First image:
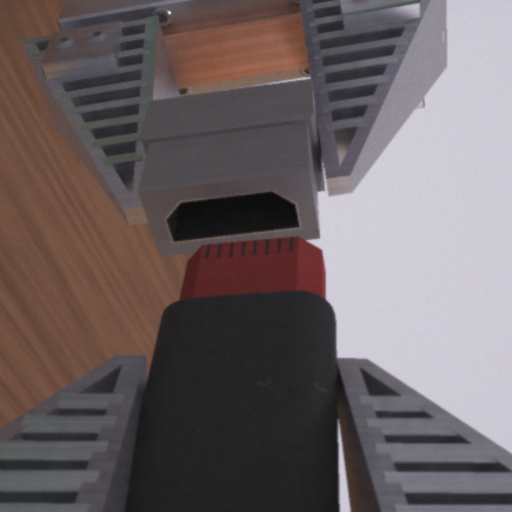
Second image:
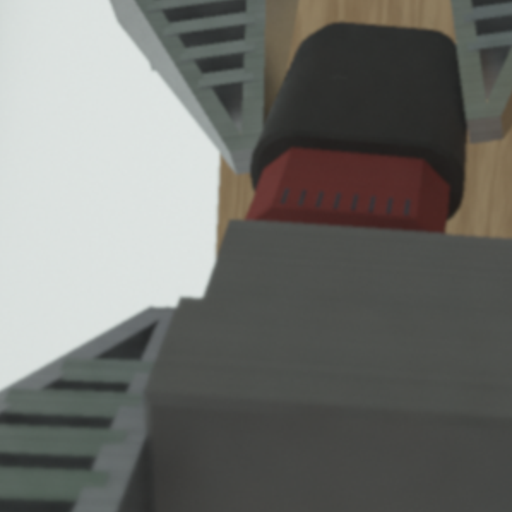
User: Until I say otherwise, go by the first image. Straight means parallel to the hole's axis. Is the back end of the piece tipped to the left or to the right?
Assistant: left
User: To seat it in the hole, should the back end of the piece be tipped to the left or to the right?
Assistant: right
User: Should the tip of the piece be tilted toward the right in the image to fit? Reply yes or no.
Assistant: no
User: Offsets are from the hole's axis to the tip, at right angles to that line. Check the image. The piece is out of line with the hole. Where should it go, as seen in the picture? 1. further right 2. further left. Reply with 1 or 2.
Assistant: 2
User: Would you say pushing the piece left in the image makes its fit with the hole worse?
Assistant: No
